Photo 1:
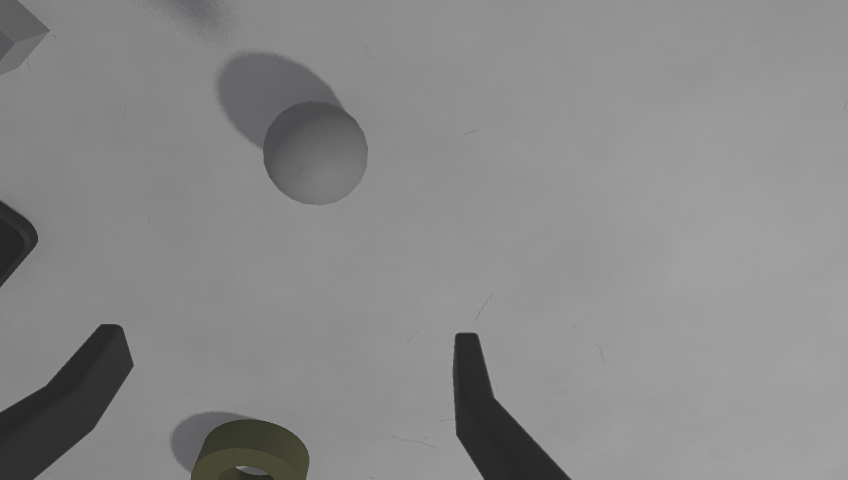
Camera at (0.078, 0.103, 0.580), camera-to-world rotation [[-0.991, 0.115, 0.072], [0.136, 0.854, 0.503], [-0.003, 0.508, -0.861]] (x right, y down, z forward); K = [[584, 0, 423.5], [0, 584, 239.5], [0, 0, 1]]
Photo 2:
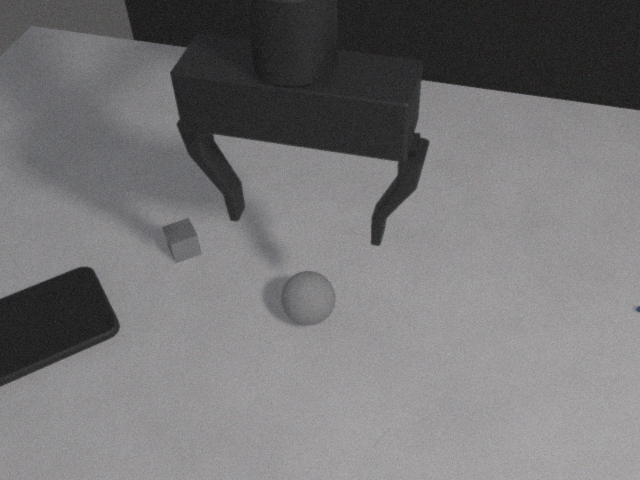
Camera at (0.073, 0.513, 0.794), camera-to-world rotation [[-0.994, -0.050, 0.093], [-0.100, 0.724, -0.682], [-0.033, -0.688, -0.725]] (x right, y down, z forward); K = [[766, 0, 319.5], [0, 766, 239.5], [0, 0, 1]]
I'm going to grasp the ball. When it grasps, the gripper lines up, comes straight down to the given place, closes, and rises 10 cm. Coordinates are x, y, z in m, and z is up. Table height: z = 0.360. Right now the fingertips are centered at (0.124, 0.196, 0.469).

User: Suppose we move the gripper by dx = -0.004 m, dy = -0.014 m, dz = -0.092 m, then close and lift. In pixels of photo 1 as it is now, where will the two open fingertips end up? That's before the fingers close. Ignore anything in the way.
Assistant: (231, 153) and (448, 159)

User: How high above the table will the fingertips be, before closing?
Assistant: 0.017 m

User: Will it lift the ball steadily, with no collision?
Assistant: Yes
